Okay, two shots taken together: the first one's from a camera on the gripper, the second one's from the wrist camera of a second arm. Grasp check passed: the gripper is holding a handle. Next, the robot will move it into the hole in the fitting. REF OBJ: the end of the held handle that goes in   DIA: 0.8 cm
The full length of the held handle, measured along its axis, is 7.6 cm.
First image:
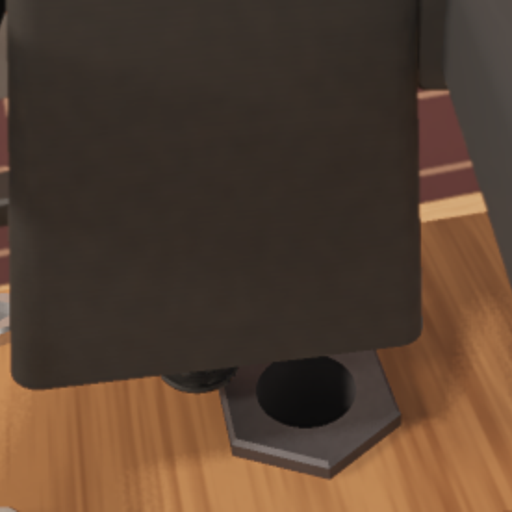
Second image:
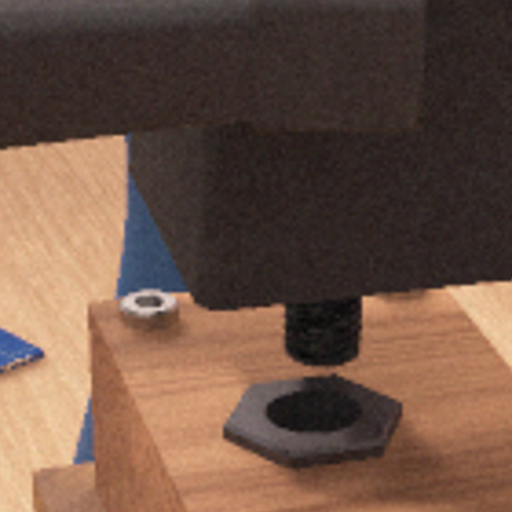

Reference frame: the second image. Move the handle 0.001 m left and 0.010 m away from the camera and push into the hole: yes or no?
No. That move goes the wrong way. Swing the handle's tail end 4° away from the camera, pivoting on its tip. Shift the handle 0.001 m left and 0.010 m towards the camera. Then slide it straight in.
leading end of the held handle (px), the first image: [197, 365]
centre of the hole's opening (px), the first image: [305, 389]
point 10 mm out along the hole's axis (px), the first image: [301, 305]
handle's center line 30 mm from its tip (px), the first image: [193, 89]
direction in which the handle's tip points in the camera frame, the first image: [0.00, 0.91, 0.41]
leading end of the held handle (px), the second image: [322, 349]
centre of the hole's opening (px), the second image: [313, 411]
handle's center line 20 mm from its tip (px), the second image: [327, 169]
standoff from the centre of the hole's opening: 0.002 m
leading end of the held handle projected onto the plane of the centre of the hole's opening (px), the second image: [322, 365]
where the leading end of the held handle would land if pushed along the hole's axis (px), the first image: [199, 379]
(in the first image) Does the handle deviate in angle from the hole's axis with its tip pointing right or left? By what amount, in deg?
left, 4°
